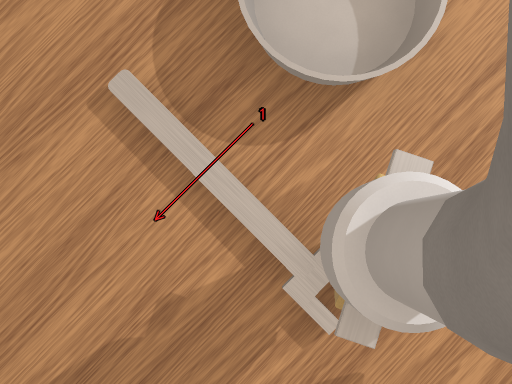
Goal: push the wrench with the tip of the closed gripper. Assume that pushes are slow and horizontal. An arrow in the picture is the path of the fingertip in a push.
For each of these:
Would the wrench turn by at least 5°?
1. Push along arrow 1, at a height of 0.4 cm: Yes
